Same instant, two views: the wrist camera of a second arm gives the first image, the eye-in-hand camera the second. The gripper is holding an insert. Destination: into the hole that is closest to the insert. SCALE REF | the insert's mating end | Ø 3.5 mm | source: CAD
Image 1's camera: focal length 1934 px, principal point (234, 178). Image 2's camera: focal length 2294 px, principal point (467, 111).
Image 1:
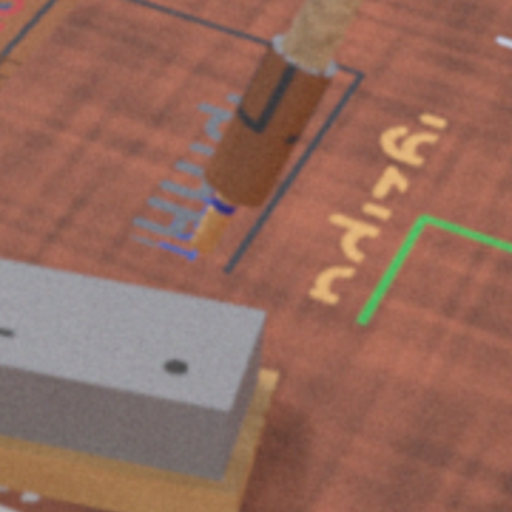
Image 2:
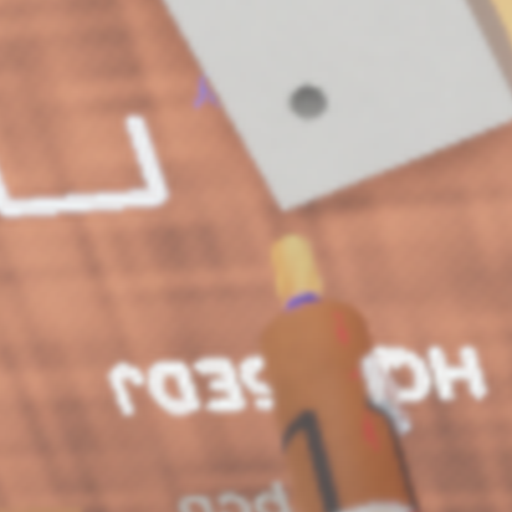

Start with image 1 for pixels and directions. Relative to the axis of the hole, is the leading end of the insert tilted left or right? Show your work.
Leading end at (201, 247)
30 mm back along its center line: (295, 71)
If it were straight, that would be at (218, 57)
The difference has a component of 79.1 px right
At about 7.61 px/mm, that's 79.1 / 7.61 = 10.4 mm
Its back end leans asin(10.4 / 30) = 20° that way, so its leading end points left
Final answer: left
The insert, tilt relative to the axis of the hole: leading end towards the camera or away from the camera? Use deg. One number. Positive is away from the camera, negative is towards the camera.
-3
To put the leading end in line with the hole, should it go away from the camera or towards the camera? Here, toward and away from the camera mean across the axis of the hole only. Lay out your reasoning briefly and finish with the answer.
Image 1: leading end at (201, 247), hole at (175, 367)
Image 2: leading end at (289, 249), hole at (308, 102)
Let g be the gap along the axis, d the offset away from image 1's camera, and s the offset to the right in image 1
s ≈ 2.1 mm
In image 1 it looks 16.9 mm out along the axis: 0.8 g + 0.6 d = 16.9
In image 2 it looks 13.1 mm out along the axis: 0.47 g - 0.61 d + 0.64 s = 13.1
Solving: g = 22.5 mm, d = -1.9 mm
Final answer: away
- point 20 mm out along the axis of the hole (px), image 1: (185, 254)
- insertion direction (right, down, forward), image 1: [-0.08, 0.85, 0.52]
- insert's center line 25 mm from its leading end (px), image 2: (347, 468)
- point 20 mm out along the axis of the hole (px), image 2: (294, 206)
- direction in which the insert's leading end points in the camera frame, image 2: [-0.24, -0.66, 0.71]
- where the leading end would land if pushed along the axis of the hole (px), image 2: (305, 128)
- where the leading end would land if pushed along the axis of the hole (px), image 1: (189, 376)
